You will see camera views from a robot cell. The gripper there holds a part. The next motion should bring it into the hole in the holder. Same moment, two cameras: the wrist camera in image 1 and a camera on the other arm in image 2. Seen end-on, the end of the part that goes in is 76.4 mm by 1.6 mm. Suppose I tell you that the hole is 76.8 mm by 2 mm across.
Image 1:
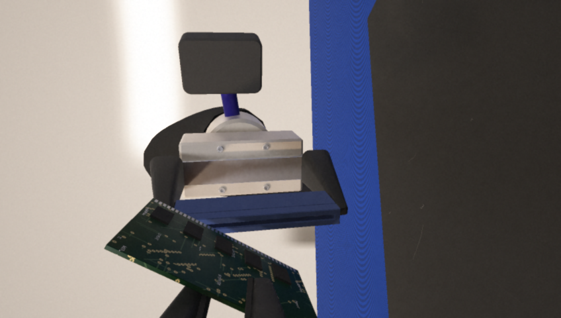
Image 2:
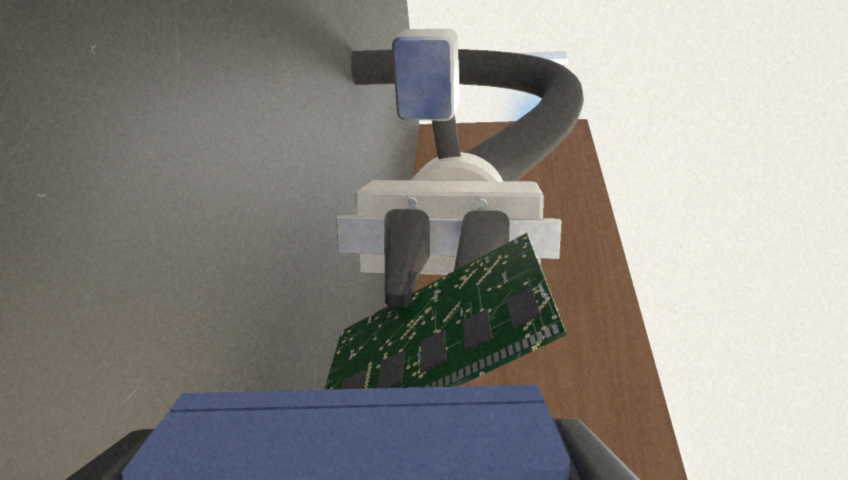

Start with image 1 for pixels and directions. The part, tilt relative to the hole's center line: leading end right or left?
right

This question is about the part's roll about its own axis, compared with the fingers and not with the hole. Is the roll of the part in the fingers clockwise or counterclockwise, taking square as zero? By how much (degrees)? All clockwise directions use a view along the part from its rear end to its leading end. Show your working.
Across its leading end, its midline runs from (155, 201) to (294, 270)
Square in the fingers, that would run from (146, 240) to (304, 233)
So it's rolled about 30° clockwise
So: clockwise, 30°

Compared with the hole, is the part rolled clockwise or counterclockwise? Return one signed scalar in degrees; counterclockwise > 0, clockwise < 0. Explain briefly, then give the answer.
Across its leading end, its midline runs from (155, 201) to (294, 270)
Matched to the hole, that would run from (146, 242) to (304, 232)
So it's rolled about 31° clockwise
So: -31

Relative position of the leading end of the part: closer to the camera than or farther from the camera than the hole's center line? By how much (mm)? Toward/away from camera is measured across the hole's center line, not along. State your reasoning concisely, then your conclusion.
Image 1: leading end at (227, 236), hole at (259, 223)
Image 2: leading end at (427, 398), hole at (362, 403)
Let g be the gap along the axis, d the offset away from image 1's camera, and s the offset to the right in image 1
s ≈ -16.0 mm
In image 1 it looks 2.0 mm out along the axis: 0.44 g + 0.89 d + 0.09 s = 2.0
In image 2 it looks 3.4 mm out along the axis: 0.55 g - 0.83 d - 0.04 s = 3.4
Solving: g = 6.2 mm, d = 0.8 mm
So: farther, 0.8 mm

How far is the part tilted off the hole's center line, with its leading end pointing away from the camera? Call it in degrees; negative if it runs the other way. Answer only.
+9
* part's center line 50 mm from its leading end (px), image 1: (224, 288)
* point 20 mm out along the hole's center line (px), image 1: (265, 242)
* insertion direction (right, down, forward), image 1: [-0.19, -0.26, 0.95]
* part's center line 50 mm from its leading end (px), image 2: (430, 297)
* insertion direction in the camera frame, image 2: [0.03, 0.28, -0.96]
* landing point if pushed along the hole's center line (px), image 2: (428, 412)
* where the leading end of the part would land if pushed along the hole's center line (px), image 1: (227, 231)
